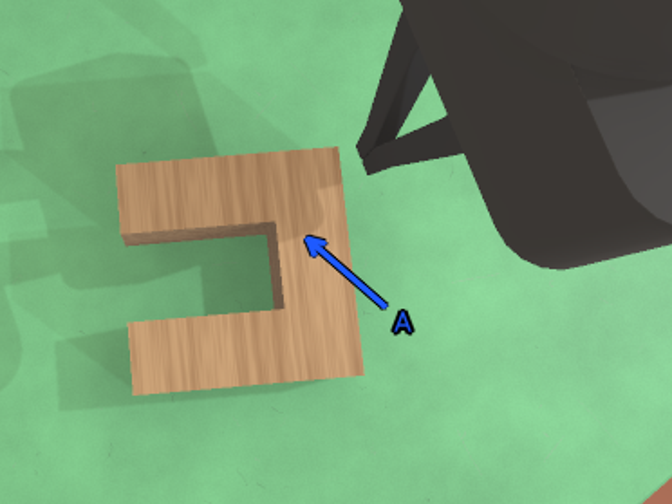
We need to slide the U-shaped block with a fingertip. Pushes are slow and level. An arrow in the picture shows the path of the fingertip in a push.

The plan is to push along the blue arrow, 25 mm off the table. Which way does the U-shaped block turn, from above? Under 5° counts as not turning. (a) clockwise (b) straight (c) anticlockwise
c
